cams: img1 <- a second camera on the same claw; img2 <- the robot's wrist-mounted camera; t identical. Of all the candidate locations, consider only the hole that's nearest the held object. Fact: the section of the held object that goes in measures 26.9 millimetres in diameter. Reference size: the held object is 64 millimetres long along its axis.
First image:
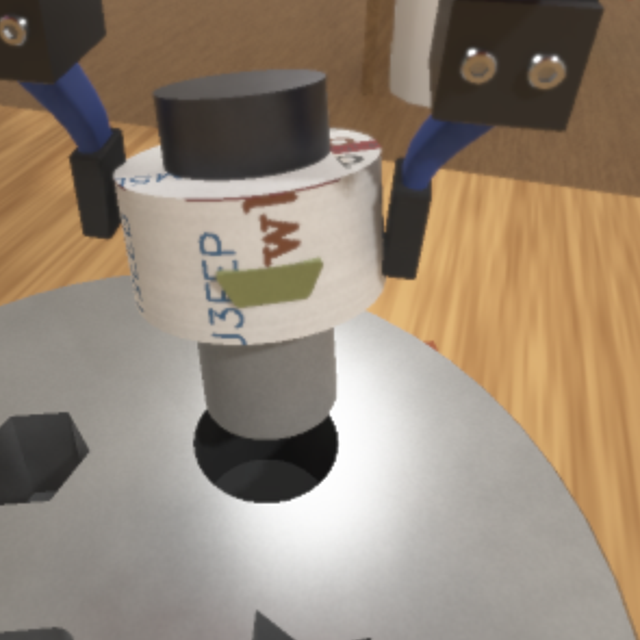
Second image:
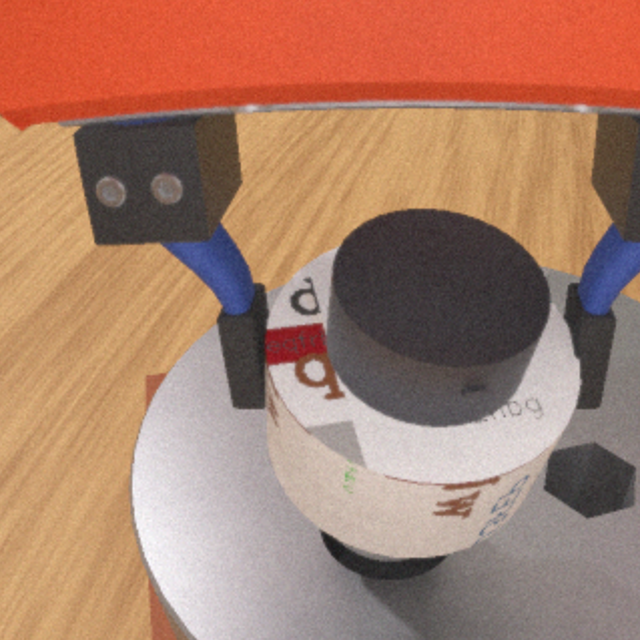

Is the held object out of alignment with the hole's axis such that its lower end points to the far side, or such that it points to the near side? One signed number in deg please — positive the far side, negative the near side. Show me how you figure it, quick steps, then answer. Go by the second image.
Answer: If it were straight, the held object would be seen about 39° from end-on
It's seen about 28° from end-on
Its upper end leans 39 - 28 = 11° to the near side, so its lower end points to the far side
Answer: 11

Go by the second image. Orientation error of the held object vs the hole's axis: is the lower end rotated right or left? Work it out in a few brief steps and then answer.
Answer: Lower end at (385, 503)
50 mm back along its center line: (426, 347)
If it were straight, that would be at (388, 300)
The difference has a component of 37.8 px right
At about 6.53 px/mm, that's 37.8 / 6.53 = 5.8 mm
Its upper end leans asin(5.8 / 50) = 7° that way, so its lower end points left
Answer: Left

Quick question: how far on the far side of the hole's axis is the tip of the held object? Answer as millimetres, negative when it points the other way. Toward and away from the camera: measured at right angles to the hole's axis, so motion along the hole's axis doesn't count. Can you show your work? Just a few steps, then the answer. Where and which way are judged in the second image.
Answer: The second image: lower end at (385, 503), hole at (389, 522)
The first image: lower end at (271, 397), hole at (266, 437)
Let g be the gap along the axis, d the offset away from the second image's camera, and s the offset to the right in the second image
s ≈ -0.9 mm
In the second image it looks 3.8 mm out along the axis: 0.61 g + 0.79 d = 3.8
In the first image it looks 7.6 mm out along the axis: 0.63 g - 0.76 d + 0.14 s = 7.6
Solving: g = 9.4 mm, d = -2.4 mm
Answer: -2.4
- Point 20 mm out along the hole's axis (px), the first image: (264, 368)
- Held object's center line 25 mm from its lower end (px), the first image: (260, 287)
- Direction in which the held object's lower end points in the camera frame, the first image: [0.10, 0.94, 0.31]
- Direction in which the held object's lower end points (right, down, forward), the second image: [-0.16, 0.64, 0.76]
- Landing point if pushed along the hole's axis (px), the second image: (385, 530)
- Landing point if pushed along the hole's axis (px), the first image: (272, 429)

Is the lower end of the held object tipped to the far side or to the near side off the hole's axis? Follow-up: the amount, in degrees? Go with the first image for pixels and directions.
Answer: Near side, 12 degrees

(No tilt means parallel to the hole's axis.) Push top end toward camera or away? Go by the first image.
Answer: toward
